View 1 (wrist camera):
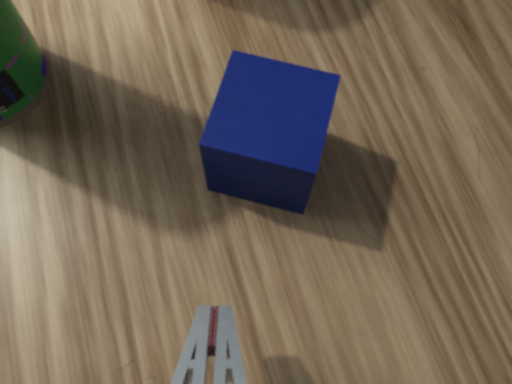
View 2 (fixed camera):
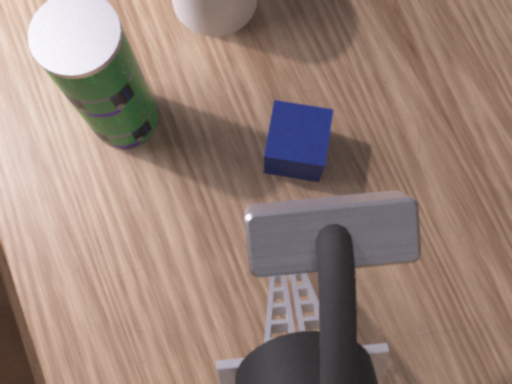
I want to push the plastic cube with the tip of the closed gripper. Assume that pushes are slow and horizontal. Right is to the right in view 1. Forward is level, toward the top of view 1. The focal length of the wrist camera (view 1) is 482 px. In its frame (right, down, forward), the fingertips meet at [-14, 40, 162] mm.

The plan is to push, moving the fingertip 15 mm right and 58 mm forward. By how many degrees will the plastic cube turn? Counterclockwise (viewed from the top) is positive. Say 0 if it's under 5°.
0

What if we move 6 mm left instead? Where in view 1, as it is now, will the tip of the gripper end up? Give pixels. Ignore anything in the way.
[197, 311]

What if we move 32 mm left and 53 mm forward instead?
[135, 167]

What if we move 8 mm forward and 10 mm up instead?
[214, 281]

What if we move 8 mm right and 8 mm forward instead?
[240, 286]

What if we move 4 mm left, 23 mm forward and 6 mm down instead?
[207, 249]

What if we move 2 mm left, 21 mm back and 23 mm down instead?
[212, 378]
